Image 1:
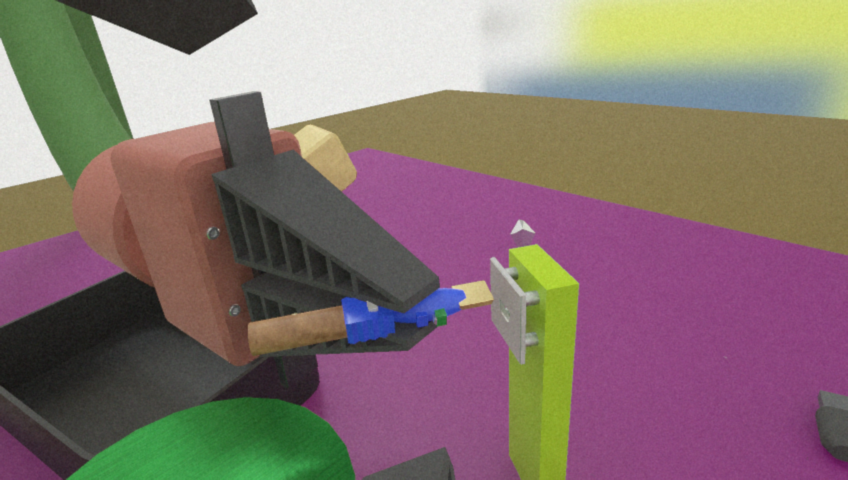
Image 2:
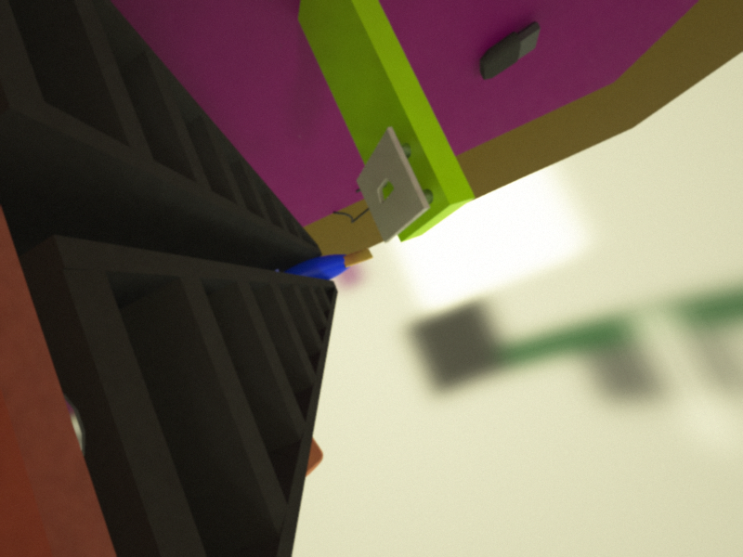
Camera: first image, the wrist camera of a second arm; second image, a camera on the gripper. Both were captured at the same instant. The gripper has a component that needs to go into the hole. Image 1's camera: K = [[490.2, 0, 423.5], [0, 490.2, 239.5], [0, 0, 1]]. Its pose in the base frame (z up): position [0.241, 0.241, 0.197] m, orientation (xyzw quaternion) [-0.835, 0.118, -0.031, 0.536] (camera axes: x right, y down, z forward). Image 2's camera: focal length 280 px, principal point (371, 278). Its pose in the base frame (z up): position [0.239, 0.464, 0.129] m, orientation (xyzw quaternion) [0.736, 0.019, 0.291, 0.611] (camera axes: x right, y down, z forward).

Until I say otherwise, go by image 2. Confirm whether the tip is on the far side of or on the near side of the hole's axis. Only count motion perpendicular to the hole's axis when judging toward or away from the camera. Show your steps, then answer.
Image 2: tip at (366, 254), hole at (384, 190)
Image 1: tip at (488, 293), hole at (504, 311)
Let g be the gap along the axis, d the offset away from image 2's camera, and s the offset downward in image 2
s ≈ 20.1 mm
In image 2 it looks 11.2 mm out along the axis: 0.83 g + 0.56 d - 0.07 s = 11.2
In image 1 it looks 3.8 mm out along the axis: 0.95 g - 0.19 d - 0.24 s = 3.8
Solving: g = 10.5 mm, d = 7.0 mm
=> far side

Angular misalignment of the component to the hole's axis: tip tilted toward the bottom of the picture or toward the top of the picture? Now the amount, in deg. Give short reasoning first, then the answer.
Tip at (366, 254)
20 mm back along its center line: (317, 271)
If it were straight, that would be at (317, 271)
The difference has a component of 0.0 px toward the bottom of the picture
At about 2.92 px/mm, that's 0.0 / 2.92 = 0.0 mm
Its back end leans asin(0.0 / 20) = 0° that way
=> 0°

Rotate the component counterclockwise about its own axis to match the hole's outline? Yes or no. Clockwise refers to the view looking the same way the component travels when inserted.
yes
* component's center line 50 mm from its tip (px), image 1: (337, 322)
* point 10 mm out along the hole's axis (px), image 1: (478, 316)
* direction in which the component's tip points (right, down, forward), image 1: [0.97, -0.16, 0.18]
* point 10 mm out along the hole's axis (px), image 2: (360, 196)
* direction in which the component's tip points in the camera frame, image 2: [0.83, -0.33, 0.45]
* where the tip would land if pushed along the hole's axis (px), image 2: (388, 246)
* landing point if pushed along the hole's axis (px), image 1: (518, 287)
